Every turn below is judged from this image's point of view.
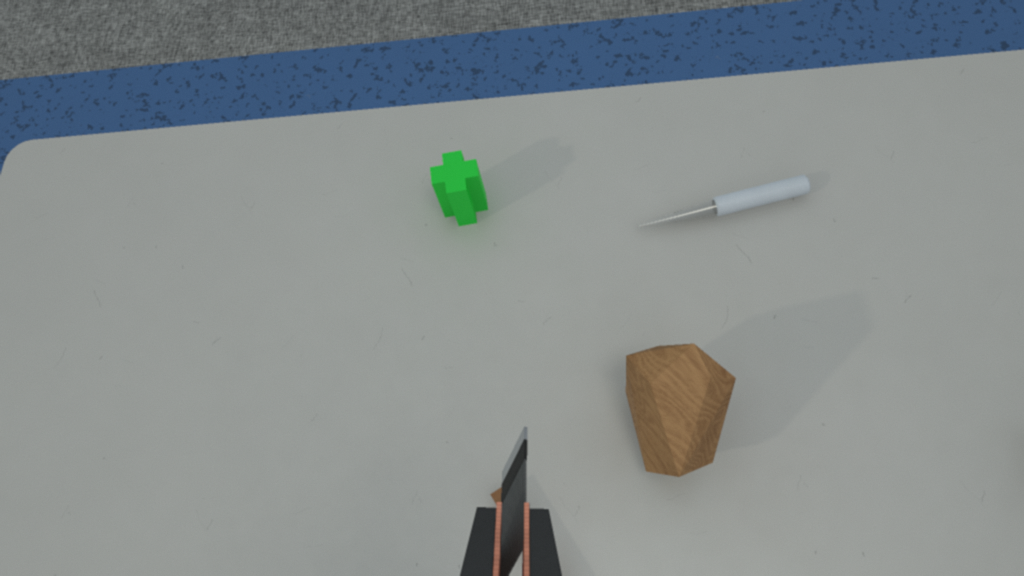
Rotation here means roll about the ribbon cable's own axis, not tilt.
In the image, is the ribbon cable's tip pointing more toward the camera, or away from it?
Away
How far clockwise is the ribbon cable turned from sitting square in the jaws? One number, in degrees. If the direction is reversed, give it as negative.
19
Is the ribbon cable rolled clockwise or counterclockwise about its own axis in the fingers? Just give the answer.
Clockwise
